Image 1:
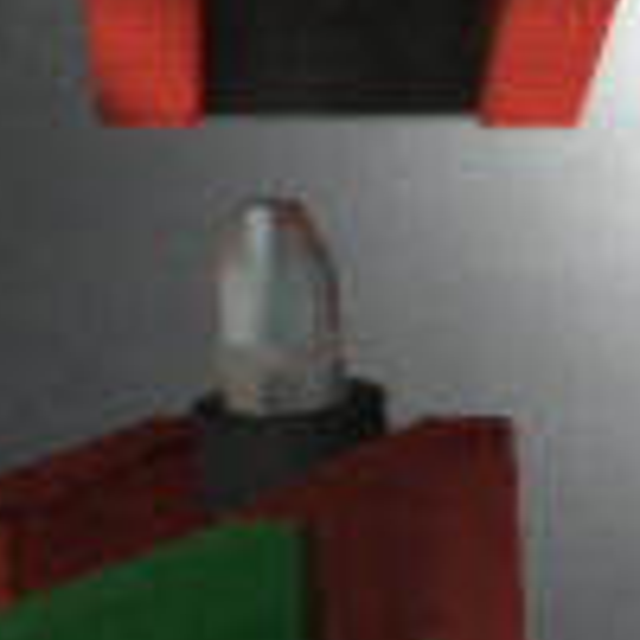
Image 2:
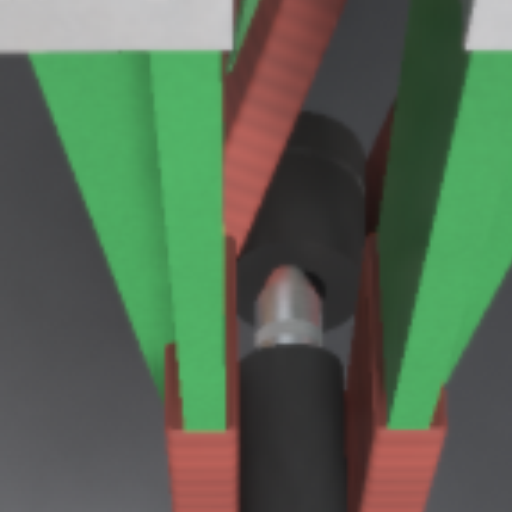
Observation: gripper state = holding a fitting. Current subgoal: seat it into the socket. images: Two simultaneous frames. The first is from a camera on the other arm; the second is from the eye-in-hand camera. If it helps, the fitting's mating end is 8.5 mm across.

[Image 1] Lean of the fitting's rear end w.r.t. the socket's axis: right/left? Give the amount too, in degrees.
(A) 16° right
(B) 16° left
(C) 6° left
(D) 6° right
D
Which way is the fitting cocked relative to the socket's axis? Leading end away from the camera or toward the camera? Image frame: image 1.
Toward
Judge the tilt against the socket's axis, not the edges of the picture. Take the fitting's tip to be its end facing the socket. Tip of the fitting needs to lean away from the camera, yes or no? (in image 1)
Yes
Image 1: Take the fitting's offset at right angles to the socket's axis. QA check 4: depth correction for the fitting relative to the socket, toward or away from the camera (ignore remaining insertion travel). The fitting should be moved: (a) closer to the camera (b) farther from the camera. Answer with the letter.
b
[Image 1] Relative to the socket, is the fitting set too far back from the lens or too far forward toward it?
Too far forward toward the lens, 8.6 mm.
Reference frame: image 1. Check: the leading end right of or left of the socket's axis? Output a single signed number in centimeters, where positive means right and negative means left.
-0.48
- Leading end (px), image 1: [267, 202]
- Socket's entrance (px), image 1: [336, 117]
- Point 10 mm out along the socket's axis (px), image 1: [336, 258]
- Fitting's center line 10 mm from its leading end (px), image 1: [281, 346]
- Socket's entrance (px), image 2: [294, 291]
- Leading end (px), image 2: [287, 275]
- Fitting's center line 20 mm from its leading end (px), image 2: [290, 416]
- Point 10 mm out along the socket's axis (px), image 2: [292, 350]
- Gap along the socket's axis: 0.58 cm
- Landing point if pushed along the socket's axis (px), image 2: [288, 239]
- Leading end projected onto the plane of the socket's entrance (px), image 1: [267, 116]
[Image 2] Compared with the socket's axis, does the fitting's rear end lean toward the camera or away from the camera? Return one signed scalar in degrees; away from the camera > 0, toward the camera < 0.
8
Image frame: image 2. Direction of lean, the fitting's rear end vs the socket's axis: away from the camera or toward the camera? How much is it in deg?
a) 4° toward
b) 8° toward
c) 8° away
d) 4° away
c
